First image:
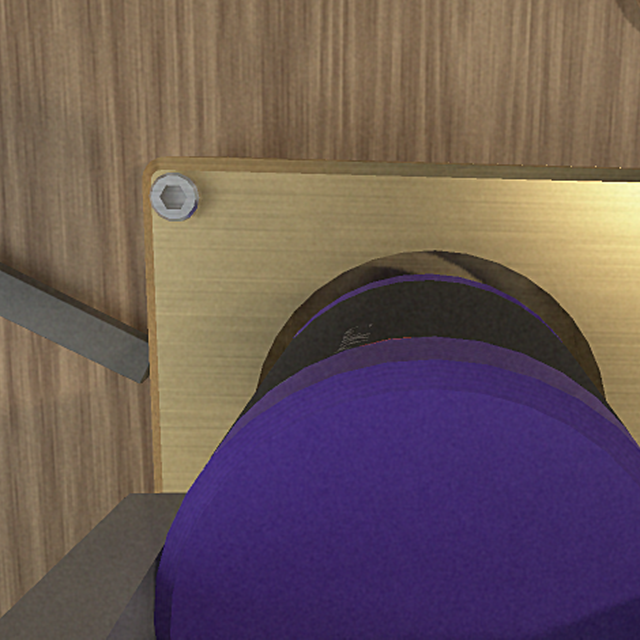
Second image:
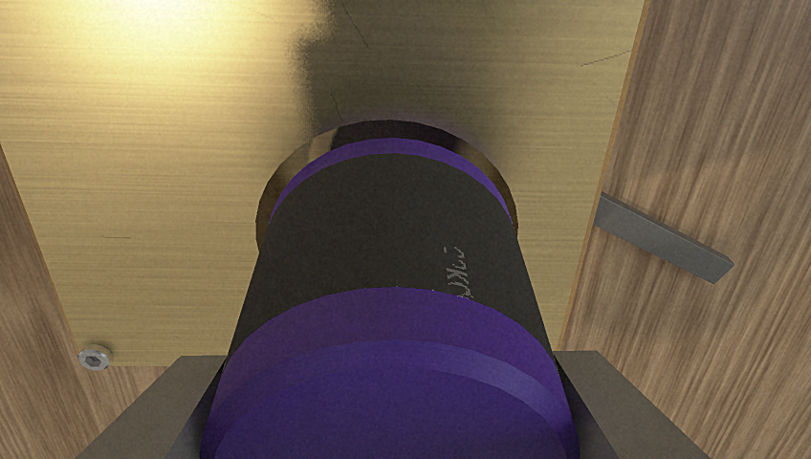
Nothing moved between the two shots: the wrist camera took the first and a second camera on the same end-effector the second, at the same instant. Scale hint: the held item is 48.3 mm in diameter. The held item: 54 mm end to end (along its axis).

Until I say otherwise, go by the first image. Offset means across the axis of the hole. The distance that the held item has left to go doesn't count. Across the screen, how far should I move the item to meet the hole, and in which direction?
0.7 mm to the right
